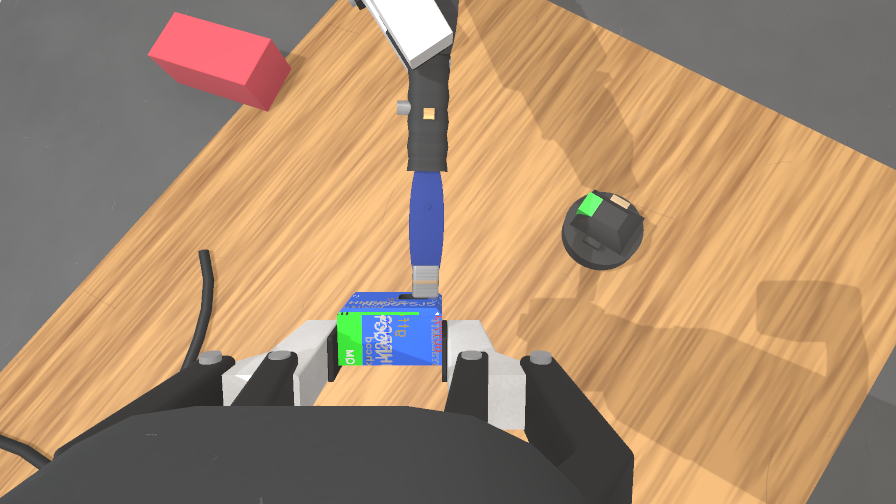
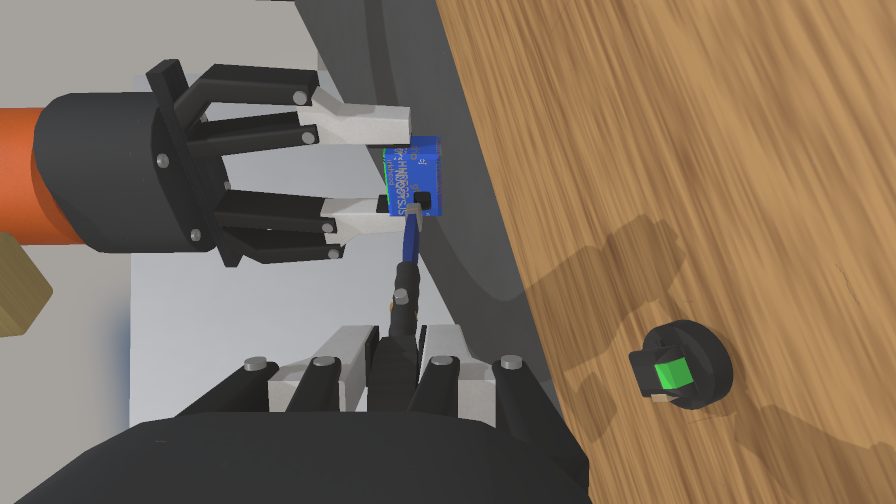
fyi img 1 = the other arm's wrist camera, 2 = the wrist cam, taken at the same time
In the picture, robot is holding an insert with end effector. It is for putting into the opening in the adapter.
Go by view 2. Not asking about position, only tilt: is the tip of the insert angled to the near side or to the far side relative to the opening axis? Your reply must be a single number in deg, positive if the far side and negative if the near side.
-1.3
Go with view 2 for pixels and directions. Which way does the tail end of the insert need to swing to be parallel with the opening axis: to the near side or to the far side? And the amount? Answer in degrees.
1.3° to the near side
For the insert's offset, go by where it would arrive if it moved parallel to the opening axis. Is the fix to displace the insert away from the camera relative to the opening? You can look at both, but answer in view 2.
No
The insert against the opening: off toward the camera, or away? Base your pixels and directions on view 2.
away
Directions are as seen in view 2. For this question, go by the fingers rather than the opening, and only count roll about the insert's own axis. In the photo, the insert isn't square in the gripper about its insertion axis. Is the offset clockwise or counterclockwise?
Counterclockwise
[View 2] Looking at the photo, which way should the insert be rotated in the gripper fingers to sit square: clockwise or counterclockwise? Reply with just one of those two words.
clockwise
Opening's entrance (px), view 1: (413, 296)
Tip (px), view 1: (425, 294)
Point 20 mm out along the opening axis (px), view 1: (413, 230)
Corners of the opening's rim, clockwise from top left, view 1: (400, 293), (428, 293), (427, 299), (398, 299)
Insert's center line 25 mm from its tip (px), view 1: (426, 210)
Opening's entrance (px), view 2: (422, 201)
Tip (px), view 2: (414, 210)
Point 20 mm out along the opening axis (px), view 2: (420, 232)
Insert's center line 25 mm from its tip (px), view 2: (410, 252)
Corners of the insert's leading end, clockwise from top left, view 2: (406, 203), (420, 202), (423, 217), (409, 218)
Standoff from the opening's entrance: 1 mm
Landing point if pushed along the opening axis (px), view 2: (414, 208)
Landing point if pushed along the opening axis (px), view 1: (425, 299)
